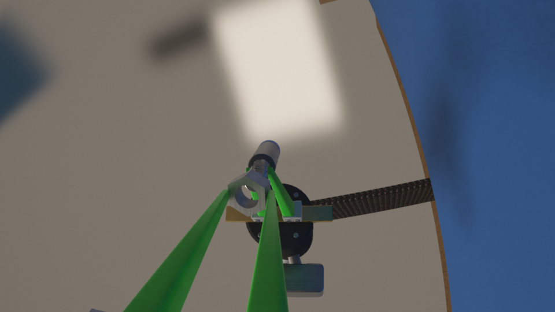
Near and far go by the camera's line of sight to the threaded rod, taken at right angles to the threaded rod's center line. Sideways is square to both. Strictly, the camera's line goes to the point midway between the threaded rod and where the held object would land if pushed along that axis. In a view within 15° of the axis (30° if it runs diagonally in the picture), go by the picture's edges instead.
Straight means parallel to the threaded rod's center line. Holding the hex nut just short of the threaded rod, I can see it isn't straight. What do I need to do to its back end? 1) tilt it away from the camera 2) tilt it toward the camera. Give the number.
2

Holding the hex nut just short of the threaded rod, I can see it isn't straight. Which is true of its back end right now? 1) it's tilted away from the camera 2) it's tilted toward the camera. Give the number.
1

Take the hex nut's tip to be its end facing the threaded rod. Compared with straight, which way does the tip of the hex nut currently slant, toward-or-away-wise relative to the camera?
Toward the camera

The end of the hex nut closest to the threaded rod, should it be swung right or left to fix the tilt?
It should be swung left.

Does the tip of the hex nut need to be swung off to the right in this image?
No.

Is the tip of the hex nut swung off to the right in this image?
Yes.

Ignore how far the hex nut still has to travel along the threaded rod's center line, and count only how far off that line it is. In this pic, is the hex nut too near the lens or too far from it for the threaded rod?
Too far

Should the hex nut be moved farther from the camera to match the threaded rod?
No
